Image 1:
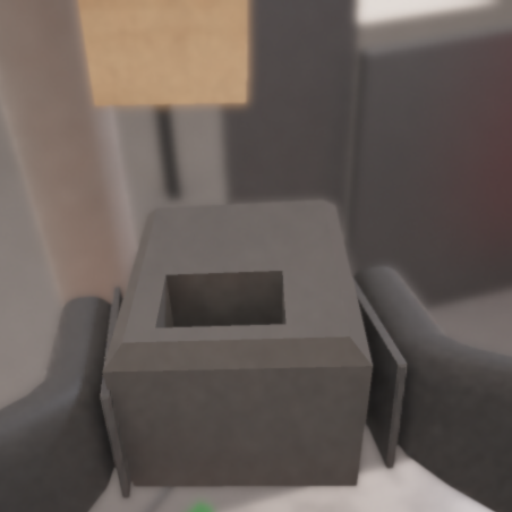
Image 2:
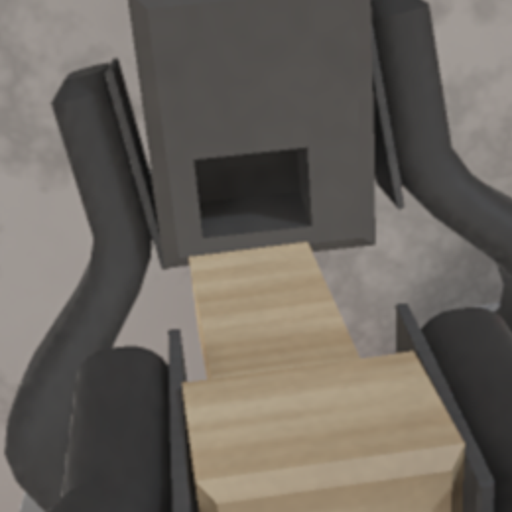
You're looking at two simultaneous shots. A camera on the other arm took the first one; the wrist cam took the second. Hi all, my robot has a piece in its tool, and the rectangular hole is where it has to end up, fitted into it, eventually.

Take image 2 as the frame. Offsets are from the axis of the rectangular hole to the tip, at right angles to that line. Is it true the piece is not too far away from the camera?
No
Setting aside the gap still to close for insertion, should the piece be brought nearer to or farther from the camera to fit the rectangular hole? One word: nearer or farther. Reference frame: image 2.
nearer
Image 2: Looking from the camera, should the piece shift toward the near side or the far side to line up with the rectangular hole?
Near side
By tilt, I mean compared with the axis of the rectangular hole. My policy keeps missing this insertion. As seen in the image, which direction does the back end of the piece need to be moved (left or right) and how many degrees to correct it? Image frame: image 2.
Left, 2 degrees
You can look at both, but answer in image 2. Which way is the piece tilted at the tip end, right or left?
Left
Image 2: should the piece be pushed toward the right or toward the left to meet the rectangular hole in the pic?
toward the right
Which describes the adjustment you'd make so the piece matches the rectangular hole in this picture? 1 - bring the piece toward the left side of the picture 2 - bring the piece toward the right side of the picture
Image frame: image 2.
2
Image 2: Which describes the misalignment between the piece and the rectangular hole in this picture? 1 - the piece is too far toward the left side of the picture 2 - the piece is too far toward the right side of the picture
1
